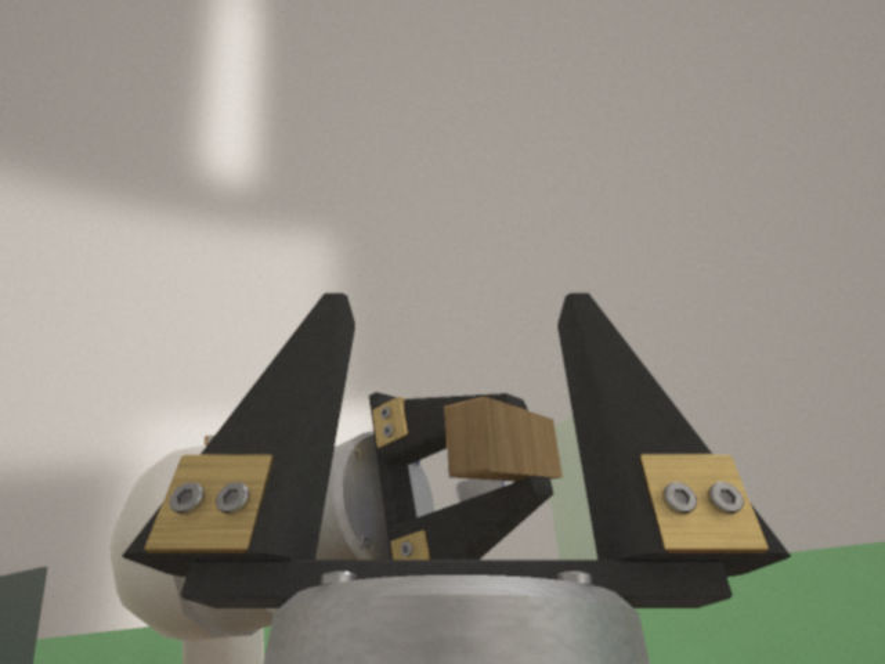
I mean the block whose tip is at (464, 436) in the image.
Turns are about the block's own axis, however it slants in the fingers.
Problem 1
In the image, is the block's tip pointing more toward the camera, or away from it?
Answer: toward
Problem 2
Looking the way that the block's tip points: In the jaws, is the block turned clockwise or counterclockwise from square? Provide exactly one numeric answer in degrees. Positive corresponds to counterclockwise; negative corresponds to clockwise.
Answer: +11
